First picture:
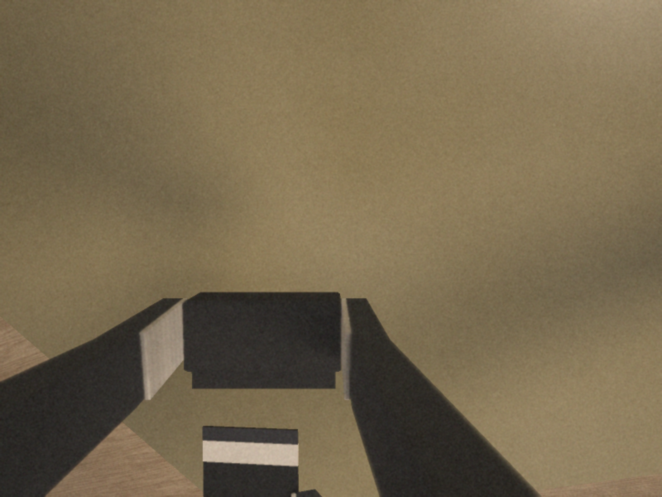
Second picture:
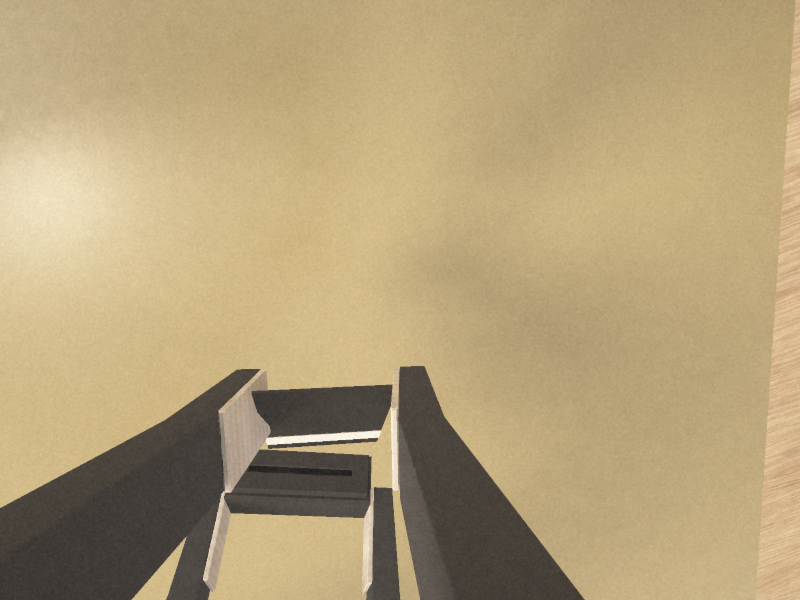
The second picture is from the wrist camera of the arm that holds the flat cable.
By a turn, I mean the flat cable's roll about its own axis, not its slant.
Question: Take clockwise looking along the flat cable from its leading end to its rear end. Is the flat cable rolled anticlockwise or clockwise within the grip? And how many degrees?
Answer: Clockwise, 6°
